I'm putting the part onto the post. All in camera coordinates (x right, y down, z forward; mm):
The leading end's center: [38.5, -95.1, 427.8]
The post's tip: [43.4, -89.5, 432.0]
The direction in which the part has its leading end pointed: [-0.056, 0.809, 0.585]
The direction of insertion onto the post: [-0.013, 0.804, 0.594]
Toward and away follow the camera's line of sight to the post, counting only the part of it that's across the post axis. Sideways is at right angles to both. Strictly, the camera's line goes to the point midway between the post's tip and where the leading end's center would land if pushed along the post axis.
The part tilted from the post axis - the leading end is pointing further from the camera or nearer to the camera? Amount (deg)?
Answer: Nearer, 1°
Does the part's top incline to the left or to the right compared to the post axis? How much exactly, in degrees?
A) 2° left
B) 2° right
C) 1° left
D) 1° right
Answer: B
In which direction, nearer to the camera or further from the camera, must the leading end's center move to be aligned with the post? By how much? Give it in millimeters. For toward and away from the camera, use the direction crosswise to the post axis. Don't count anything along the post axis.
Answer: Further, 1 mm
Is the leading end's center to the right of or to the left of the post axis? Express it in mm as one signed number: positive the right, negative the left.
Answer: -5
